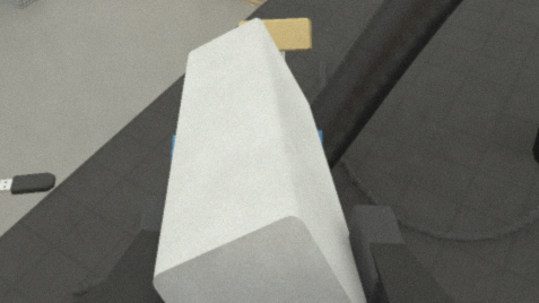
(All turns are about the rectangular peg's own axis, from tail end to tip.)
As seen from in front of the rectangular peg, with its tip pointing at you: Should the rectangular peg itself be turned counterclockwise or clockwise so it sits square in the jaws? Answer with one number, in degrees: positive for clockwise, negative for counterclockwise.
-31
